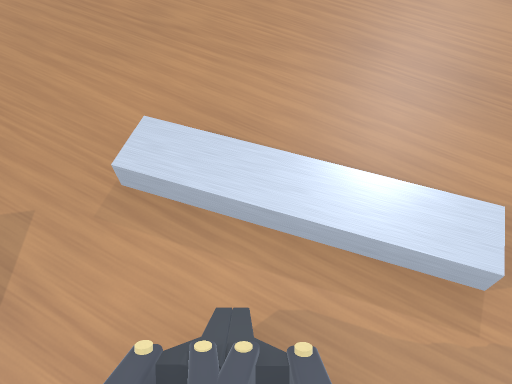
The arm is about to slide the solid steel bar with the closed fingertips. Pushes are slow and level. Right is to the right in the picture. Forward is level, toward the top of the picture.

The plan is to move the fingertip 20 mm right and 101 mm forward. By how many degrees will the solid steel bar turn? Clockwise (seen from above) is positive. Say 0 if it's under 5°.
44
